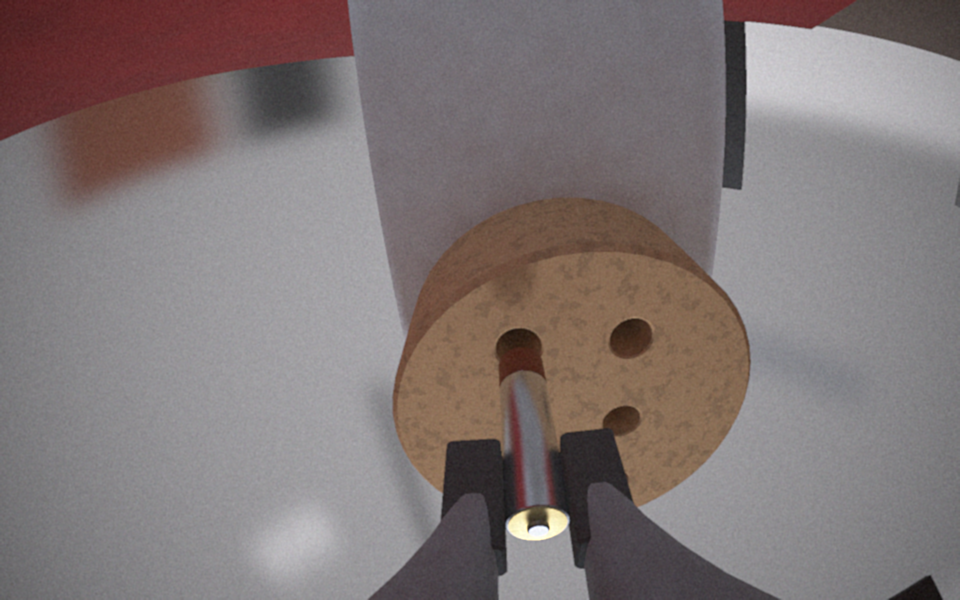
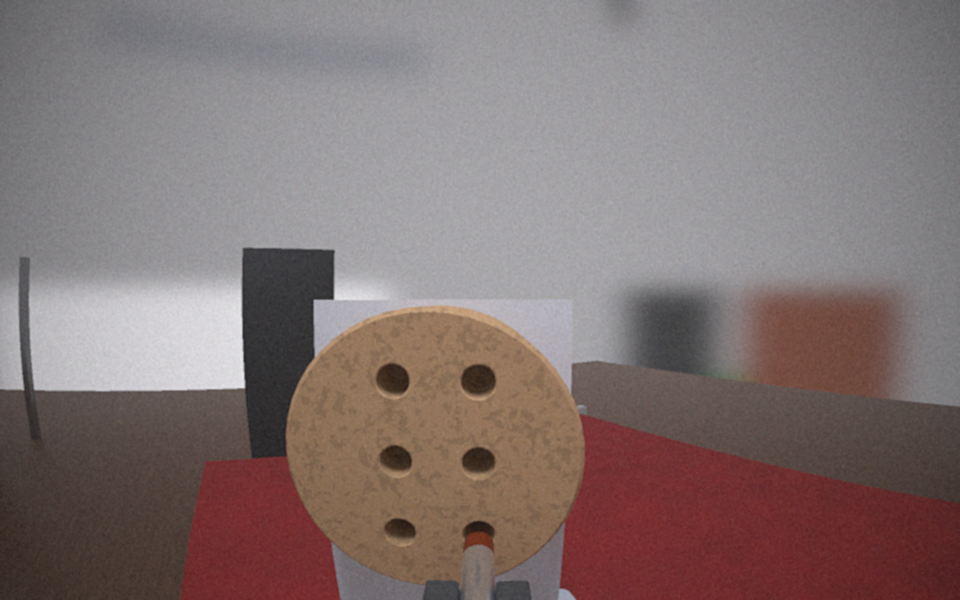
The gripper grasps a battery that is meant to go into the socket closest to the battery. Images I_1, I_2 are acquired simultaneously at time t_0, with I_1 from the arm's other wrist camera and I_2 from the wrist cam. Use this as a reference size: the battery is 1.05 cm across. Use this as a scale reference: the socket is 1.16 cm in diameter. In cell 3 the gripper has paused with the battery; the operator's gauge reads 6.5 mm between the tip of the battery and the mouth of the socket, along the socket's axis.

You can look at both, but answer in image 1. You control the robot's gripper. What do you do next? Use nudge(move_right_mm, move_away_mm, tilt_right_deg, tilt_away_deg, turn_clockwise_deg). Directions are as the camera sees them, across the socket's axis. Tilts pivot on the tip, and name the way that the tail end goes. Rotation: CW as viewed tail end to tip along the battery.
nudge(0.0, -0.2, 0, 0, 0)
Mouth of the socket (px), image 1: (518, 348)
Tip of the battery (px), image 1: (520, 364)
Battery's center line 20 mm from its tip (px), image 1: (527, 423)
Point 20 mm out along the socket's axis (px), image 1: (524, 401)
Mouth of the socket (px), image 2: (478, 535)
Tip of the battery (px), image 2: (478, 543)
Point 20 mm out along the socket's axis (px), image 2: (478, 564)
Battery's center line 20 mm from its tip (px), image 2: (478, 575)
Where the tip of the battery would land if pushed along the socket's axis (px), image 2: (478, 534)
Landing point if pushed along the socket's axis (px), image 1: (518, 349)
